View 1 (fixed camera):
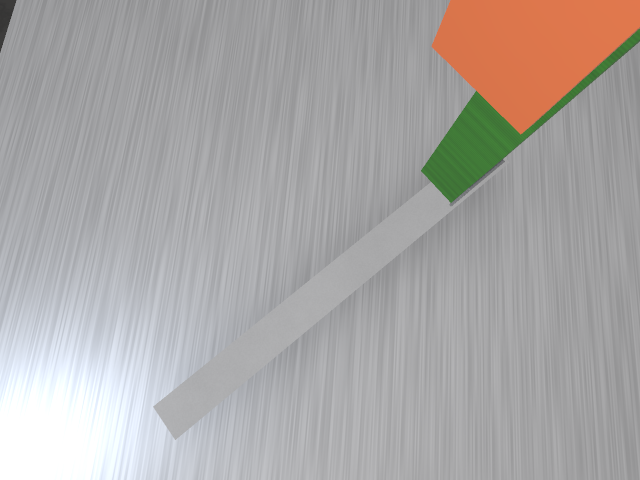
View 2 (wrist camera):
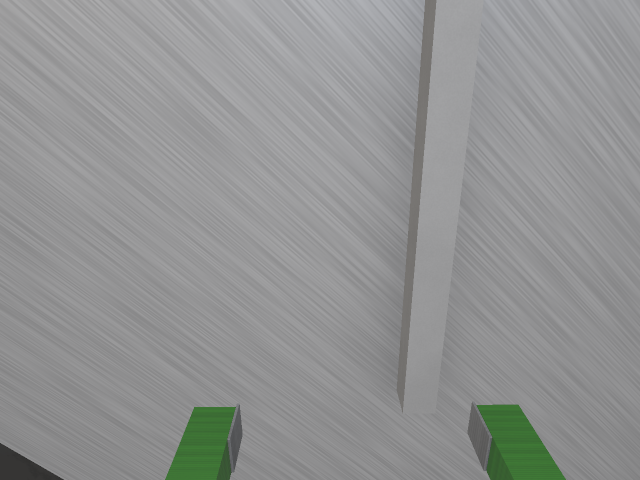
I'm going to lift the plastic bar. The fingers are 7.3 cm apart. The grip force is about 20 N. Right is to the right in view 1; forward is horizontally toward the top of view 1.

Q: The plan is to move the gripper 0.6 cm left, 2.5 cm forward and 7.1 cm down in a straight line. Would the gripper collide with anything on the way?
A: No.
